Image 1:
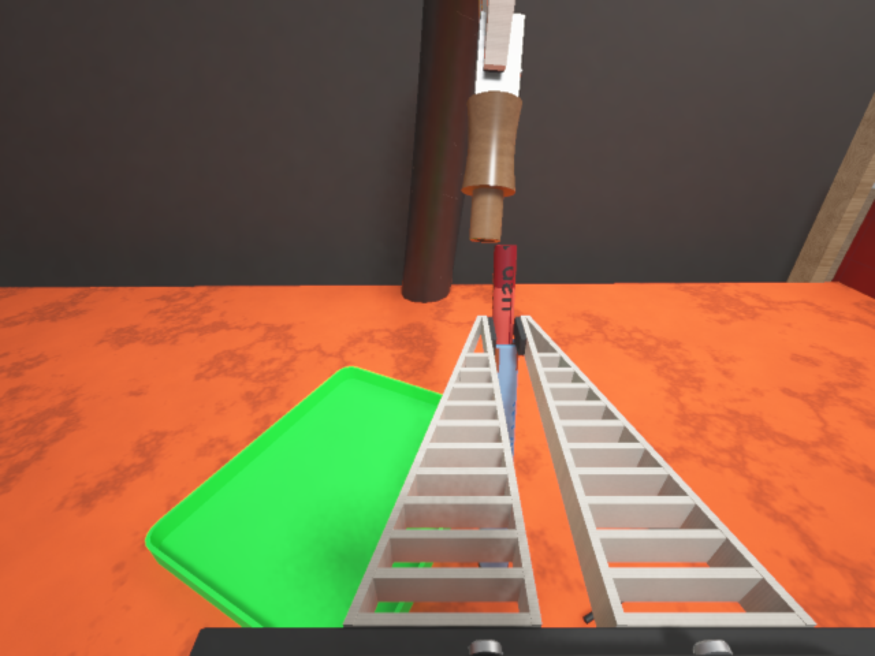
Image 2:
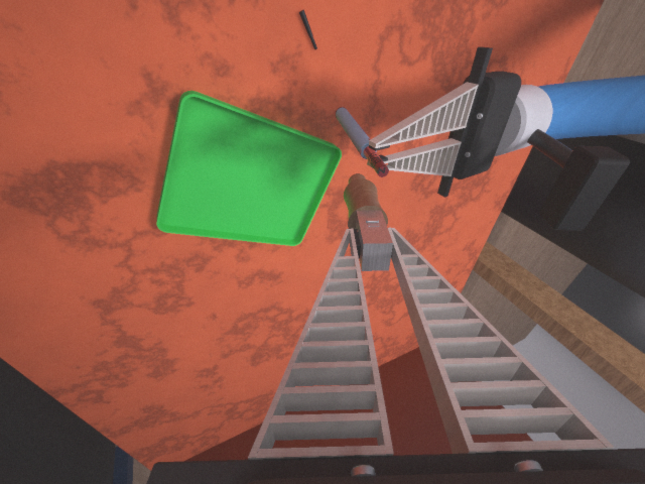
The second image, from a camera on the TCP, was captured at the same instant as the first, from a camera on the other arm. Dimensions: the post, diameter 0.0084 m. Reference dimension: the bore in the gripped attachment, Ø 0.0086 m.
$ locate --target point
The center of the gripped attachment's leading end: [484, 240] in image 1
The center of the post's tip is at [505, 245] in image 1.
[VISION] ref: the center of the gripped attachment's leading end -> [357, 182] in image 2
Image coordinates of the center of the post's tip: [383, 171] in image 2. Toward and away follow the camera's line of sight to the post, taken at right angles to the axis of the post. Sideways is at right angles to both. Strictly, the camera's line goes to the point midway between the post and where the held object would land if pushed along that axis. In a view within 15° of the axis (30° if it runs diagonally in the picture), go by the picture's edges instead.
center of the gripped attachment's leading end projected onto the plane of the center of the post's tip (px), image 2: [356, 181]

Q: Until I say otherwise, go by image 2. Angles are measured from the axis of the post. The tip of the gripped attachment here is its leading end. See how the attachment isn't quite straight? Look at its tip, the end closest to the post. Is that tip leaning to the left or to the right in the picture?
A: Right
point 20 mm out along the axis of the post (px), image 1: [507, 188]

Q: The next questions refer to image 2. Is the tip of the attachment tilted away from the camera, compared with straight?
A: Yes

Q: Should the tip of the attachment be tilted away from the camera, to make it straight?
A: No
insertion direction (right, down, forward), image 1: [0.00, 0.97, 0.24]
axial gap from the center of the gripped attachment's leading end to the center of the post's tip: 1.0 mm
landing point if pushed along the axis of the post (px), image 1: [484, 243]
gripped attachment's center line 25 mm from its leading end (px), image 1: [489, 178]
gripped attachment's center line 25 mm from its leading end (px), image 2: [361, 198]
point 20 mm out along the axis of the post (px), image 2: [392, 185]
